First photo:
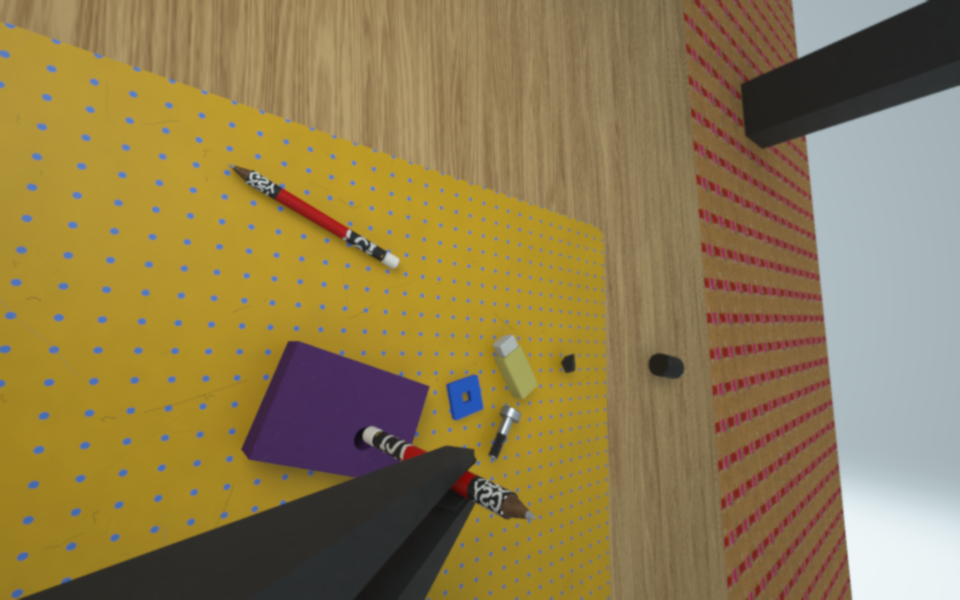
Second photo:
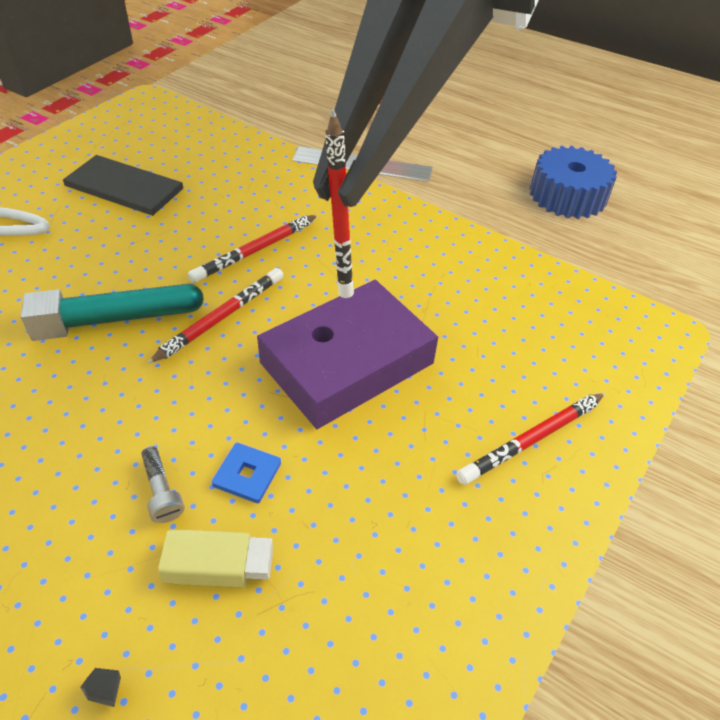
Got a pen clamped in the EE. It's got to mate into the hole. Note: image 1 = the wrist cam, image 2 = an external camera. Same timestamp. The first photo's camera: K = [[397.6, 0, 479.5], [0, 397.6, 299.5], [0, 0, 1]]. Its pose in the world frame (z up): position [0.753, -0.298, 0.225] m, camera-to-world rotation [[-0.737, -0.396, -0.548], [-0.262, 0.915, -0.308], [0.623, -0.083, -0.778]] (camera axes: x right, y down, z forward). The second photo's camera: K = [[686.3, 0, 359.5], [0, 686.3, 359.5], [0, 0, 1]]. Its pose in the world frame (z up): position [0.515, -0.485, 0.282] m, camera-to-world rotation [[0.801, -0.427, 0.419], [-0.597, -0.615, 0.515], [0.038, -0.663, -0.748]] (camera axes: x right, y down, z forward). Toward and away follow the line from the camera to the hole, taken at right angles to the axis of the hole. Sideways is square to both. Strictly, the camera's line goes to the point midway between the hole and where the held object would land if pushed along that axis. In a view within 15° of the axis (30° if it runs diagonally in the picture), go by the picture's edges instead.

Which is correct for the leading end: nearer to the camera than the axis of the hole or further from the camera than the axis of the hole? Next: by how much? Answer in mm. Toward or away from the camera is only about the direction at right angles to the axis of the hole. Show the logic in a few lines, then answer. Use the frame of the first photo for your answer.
The first photo: leading end at (369, 434), hole at (365, 439)
The second photo: leading end at (346, 294), hole at (322, 333)
Let g be the gap along the axis, d the offset away from the first photo's camera, and s the offset downward in the first photo
s ≈ -2.8 mm
In the first photo it looks 0.8 mm out along the axis: 0.44 g + 0.9 d + 0.01 s = 0.8
In the second photo it looks 19.7 mm out along the axis: 0.69 g - 0.3 d + 0.66 s = 19.7
Solving: g = 26.1 mm, d = -11.8 mm
=> nearer, 11.8 mm
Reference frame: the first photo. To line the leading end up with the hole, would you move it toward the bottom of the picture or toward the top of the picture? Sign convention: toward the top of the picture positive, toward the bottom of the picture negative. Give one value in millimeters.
-2.8
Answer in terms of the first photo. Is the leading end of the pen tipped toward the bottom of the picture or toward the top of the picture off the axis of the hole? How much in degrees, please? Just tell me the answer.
up, 1 degree
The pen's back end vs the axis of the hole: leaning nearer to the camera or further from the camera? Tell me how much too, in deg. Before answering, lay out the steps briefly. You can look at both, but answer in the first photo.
Leading end at (369, 434)
50 mm back along its center line: (432, 466)
If it were straight, that would be at (426, 459)
The difference has a component of 8.1 px further from the camera
At about 2.28 px/mm, that's 8.1 / 2.28 = 3.6 mm
Its back end leans asin(3.6 / 50) = 4° that way, so its leading end points nearer to the camera
=> further, 4 degrees
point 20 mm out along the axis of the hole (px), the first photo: (381, 446)
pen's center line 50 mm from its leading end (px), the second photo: (340, 212)
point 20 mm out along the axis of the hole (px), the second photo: (322, 306)
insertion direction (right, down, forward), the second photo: [-0.04, 0.66, 0.75]
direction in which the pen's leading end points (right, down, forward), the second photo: [0.04, 0.66, 0.75]
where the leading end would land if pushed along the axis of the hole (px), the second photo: (345, 330)
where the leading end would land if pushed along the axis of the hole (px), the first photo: (348, 425)
